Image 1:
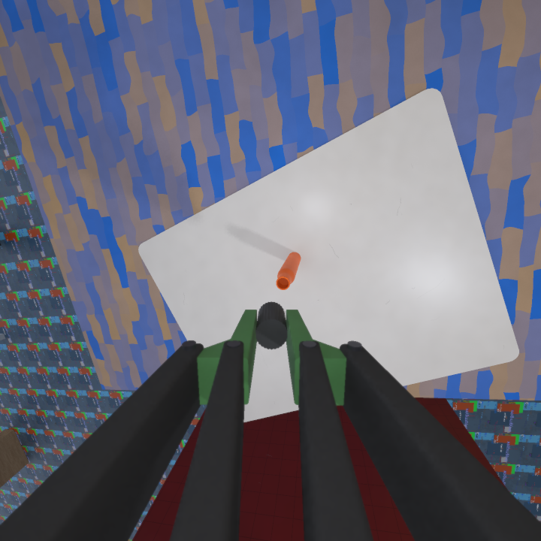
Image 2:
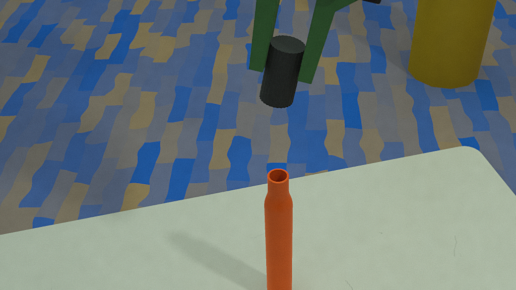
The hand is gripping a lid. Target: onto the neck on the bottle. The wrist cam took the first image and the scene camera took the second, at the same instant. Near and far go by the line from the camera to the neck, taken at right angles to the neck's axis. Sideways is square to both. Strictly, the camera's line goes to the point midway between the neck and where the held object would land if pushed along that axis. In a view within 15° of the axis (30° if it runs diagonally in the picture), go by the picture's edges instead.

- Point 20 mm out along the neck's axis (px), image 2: [277, 146]
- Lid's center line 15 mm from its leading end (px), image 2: [282, 70]
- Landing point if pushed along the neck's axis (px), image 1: [283, 287]
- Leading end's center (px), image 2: [276, 98]
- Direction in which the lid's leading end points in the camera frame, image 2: [-0.16, 0.78, 0.61]
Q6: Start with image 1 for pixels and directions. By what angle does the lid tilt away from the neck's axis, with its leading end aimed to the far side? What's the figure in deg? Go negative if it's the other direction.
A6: 8
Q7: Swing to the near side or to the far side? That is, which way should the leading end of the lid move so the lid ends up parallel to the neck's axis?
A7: Near side
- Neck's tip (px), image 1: [282, 283]
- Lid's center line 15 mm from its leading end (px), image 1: [271, 323]
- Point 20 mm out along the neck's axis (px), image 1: [279, 291]
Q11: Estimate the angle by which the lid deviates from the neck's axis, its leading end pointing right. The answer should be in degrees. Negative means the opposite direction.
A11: -8
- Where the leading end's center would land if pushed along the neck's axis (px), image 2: [277, 180]
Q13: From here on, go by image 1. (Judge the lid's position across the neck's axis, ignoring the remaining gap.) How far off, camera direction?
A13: 3.0 mm too far from the camera.
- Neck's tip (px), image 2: [278, 175]
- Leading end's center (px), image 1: [271, 314]
